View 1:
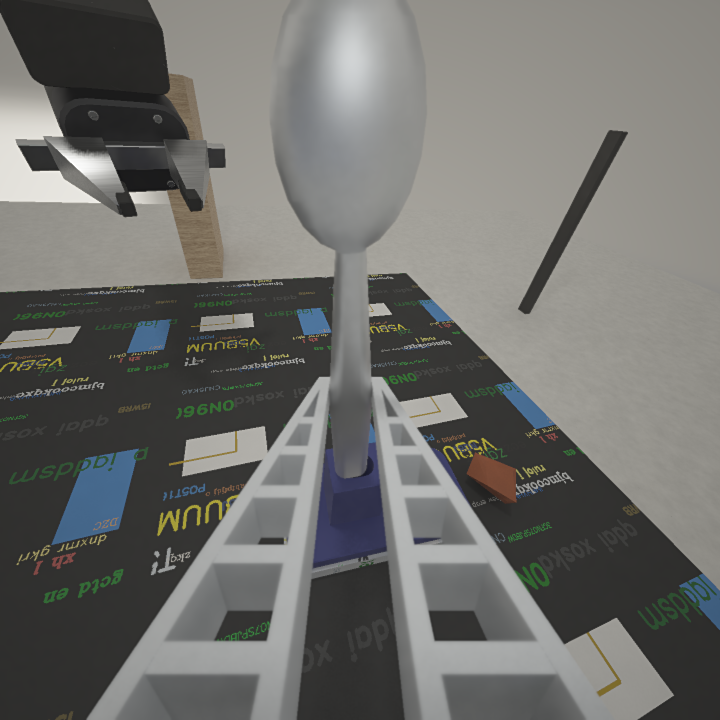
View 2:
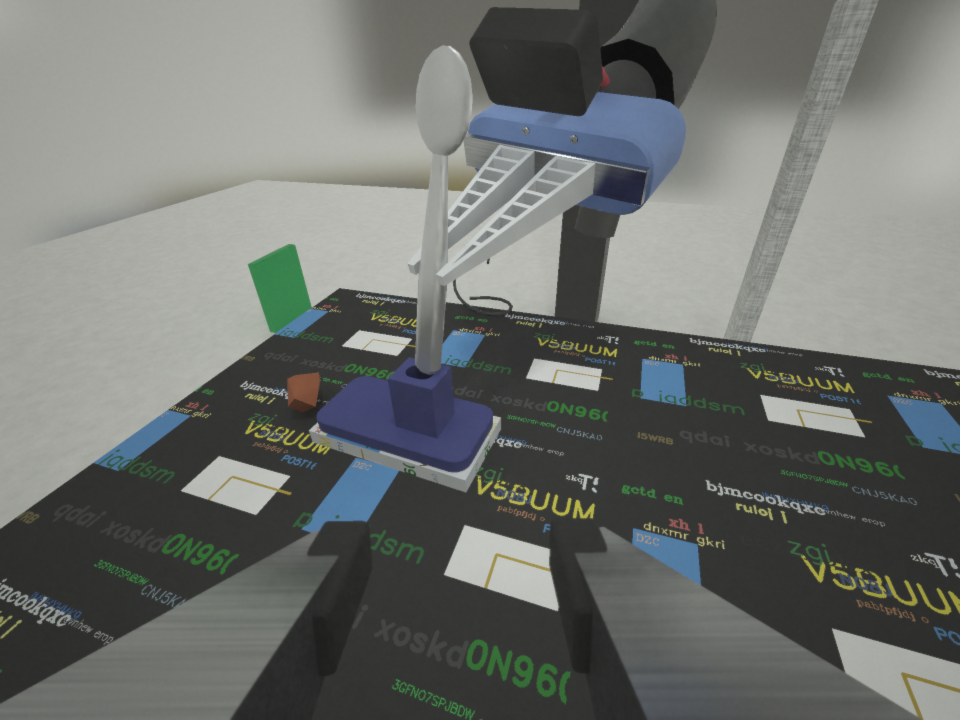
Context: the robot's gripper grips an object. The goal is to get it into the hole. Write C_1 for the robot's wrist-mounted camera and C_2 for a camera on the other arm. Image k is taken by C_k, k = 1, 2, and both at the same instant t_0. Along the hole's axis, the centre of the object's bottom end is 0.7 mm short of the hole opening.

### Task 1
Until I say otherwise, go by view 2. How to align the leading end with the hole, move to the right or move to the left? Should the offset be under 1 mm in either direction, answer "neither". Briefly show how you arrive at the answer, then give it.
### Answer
Leading end at (427, 370), hole at (419, 372)
Gap along the axis ≈ 0.7 mm
Pushed straight in, it lands at (427, 371)
Its miss has a component of 7.9 px to the right
Scale that way ≈ 1.68 px/mm
Offset = 7.9 / 1.68 = 4.7 mm
Final answer: left
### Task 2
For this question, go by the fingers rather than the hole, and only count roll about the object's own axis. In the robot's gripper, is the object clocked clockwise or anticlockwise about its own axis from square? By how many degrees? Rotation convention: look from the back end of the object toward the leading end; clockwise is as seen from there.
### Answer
anticlockwise, 10°
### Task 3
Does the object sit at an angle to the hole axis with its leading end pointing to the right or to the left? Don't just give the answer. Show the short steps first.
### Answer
Leading end at (427, 370)
50 mm back along its center line: (432, 293)
If it were straight, that would be at (419, 294)
The difference has a component of 13.0 px to the right
At about 1.87 px/mm, that's 13.0 / 1.87 = 7.0 mm
Its back end leans asin(7.0 / 50) = 8° that way, so its leading end points to the left
Final answer: left
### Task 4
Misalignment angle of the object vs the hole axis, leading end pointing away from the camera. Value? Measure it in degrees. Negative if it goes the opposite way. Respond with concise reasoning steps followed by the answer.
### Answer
Leading end at (427, 370)
50 mm back along its center line: (432, 293)
If it were straight, that would be at (419, 294)
The difference has a component of 0.5 px further from the camera
At about 0.79 px/mm, that's 0.5 / 0.79 = 0.6 mm
Its back end leans asin(0.6 / 50) = 1° that way, so its leading end points nearer to the camera
Final answer: -1
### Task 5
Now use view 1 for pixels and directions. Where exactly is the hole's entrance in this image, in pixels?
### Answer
(357, 465)
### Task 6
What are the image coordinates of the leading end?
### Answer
(350, 469)
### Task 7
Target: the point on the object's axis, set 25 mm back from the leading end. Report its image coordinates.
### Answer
(350, 446)
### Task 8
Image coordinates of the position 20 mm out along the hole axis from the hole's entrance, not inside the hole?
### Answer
(361, 442)
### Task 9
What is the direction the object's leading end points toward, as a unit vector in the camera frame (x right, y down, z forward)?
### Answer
[0.00, 0.69, 0.72]
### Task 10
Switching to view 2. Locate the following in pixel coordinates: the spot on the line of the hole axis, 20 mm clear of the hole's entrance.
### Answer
(416, 343)
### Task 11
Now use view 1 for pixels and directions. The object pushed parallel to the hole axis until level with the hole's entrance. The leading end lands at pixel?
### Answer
(350, 470)
